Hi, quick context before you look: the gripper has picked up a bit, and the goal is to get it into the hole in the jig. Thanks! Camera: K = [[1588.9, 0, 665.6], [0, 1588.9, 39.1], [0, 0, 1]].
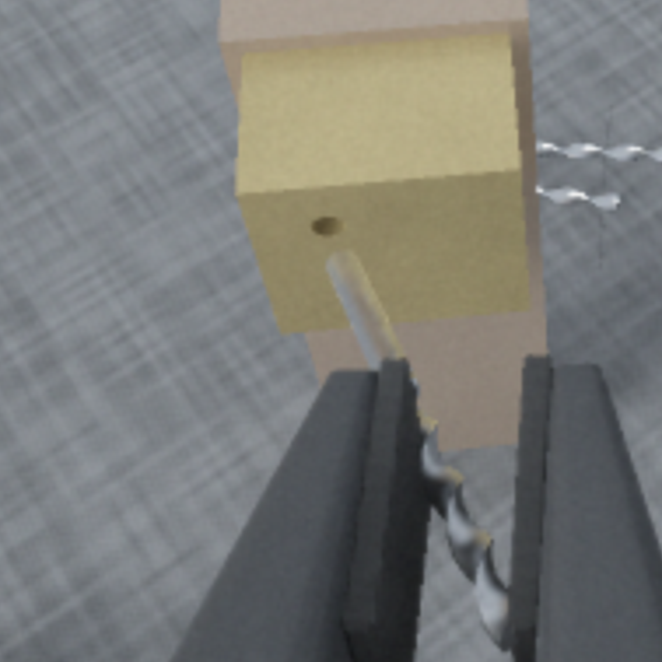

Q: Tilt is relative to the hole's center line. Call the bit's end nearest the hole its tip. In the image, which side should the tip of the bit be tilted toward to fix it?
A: Right
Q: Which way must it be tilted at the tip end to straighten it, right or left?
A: right
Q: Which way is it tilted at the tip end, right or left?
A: left
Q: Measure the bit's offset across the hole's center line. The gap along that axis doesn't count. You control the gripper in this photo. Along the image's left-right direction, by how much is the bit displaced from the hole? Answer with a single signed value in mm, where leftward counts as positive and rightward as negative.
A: -1.4 mm
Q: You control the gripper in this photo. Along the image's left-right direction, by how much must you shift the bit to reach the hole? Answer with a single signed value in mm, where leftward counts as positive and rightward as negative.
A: +1.4 mm
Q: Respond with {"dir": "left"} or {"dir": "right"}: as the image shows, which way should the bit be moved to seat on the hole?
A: {"dir": "left"}
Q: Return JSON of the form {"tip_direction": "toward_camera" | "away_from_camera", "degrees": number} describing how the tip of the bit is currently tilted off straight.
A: {"tip_direction": "away_from_camera", "degrees": 33}
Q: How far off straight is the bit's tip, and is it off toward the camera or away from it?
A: 33°, away from the camera
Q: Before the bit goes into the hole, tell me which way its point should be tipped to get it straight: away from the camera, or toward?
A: Toward
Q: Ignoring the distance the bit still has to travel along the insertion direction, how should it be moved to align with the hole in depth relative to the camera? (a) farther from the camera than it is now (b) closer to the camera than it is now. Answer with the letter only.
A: a
